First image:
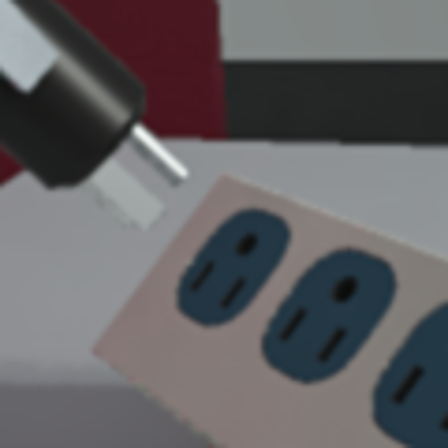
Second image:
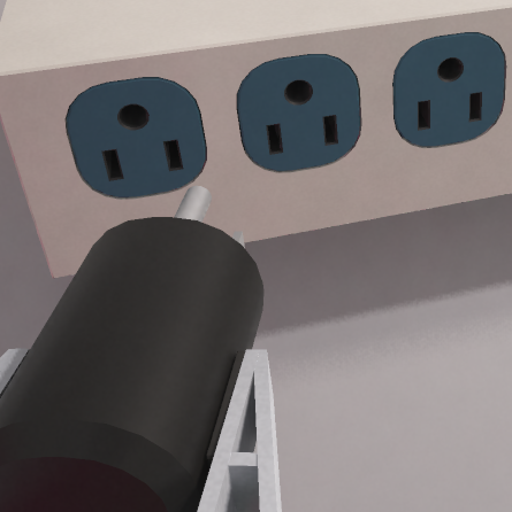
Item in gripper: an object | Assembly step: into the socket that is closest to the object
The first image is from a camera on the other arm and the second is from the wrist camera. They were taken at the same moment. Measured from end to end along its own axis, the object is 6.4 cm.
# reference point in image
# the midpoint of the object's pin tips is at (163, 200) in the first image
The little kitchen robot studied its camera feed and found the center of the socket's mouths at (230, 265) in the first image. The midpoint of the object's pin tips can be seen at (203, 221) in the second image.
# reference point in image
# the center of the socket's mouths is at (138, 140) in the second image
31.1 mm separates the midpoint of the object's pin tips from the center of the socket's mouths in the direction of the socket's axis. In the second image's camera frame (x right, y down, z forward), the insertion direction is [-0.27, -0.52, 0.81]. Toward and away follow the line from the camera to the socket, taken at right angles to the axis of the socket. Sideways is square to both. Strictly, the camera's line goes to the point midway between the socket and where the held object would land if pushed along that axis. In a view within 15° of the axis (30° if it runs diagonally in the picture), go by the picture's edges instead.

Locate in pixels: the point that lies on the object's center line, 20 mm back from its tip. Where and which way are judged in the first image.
(92, 134)

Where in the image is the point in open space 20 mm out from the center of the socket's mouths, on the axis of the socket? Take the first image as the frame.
(172, 214)

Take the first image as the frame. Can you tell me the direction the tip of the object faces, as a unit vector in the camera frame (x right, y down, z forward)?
[0.73, 0.67, 0.13]

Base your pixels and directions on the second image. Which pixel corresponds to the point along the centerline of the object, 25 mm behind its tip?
(166, 309)

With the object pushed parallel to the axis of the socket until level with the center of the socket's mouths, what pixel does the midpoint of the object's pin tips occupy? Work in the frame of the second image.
(193, 135)

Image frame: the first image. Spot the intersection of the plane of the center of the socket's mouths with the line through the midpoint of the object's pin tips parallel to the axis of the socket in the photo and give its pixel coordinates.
(257, 283)

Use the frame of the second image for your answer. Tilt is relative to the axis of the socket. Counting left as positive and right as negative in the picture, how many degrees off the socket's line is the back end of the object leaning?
17.7°

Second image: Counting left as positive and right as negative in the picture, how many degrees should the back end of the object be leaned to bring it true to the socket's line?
-17.7°

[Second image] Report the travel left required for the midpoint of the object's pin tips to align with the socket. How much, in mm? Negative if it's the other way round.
11

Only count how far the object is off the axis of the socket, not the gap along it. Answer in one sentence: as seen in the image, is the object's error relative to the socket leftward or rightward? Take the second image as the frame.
Its error is rightward.

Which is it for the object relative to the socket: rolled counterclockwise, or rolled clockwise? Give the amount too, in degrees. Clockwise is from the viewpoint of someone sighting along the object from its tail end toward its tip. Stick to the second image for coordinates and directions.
0.0°

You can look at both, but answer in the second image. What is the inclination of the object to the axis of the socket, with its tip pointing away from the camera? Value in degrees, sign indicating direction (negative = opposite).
2.3

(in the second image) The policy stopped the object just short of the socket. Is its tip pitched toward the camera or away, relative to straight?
Its tip is pitched away from the camera.

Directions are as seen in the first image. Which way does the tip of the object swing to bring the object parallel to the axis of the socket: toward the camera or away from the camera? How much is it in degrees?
17.8° away

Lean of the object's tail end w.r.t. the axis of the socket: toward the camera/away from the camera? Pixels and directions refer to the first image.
away
